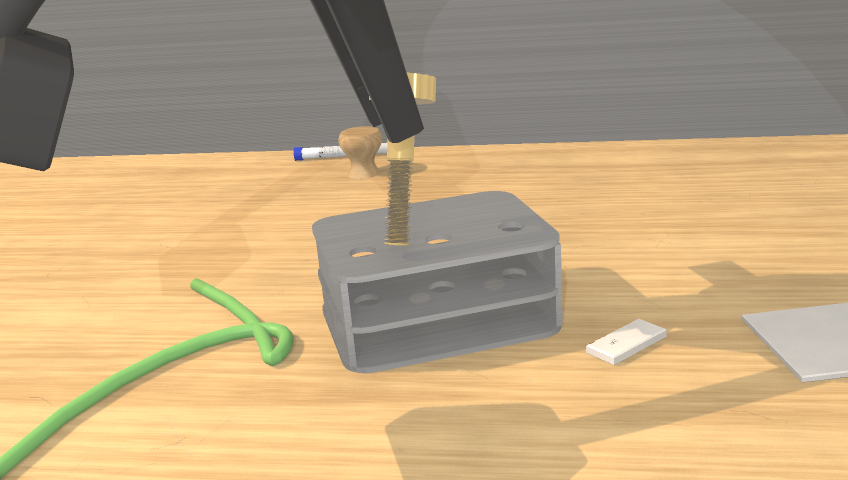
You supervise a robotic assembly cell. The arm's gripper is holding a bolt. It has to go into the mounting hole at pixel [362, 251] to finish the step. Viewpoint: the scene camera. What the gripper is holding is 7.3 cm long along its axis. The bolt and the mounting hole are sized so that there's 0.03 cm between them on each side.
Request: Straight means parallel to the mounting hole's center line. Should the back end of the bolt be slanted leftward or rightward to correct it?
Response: It should be slanted leftward.

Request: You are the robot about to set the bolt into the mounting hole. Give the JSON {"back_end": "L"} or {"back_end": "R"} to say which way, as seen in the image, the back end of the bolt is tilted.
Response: {"back_end": "R"}

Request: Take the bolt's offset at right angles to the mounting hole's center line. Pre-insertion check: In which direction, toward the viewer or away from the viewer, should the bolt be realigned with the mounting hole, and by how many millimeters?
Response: Away from the viewer, 11.0 mm

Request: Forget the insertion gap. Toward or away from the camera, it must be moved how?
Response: Away from the camera

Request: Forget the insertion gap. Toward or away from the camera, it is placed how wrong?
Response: Too much toward the camera

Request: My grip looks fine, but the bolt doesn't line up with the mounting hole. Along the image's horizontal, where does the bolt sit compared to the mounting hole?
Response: To the right of it.

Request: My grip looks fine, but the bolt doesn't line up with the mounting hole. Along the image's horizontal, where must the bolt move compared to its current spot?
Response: To the left of it.

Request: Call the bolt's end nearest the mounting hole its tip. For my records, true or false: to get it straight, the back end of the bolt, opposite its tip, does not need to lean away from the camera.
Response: True

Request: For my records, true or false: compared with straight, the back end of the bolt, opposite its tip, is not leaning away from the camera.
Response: False

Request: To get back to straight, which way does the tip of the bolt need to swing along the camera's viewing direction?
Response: Away from the camera
